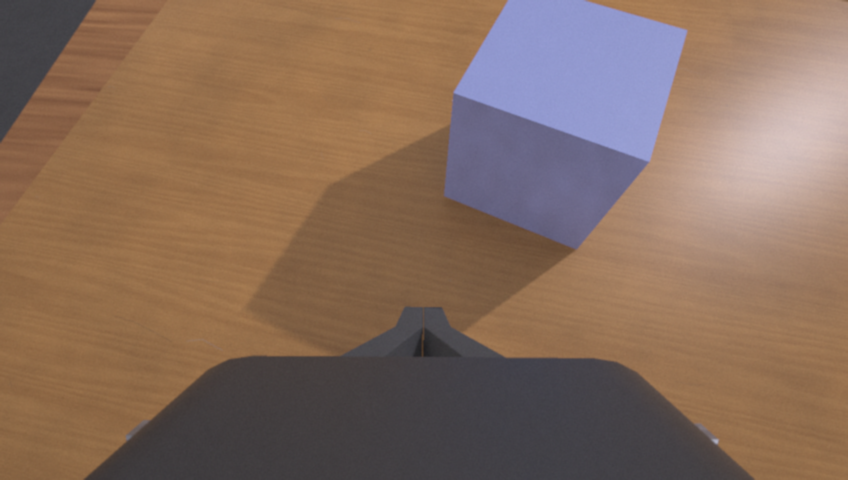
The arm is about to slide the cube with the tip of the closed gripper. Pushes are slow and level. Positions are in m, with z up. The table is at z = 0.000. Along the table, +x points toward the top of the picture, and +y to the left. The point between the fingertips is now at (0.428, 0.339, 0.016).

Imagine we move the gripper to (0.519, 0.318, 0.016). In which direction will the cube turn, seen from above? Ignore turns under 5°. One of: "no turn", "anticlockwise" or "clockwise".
clockwise

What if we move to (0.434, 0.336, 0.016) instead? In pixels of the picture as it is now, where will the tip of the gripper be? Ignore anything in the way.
(429, 314)

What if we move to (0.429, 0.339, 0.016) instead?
(423, 326)
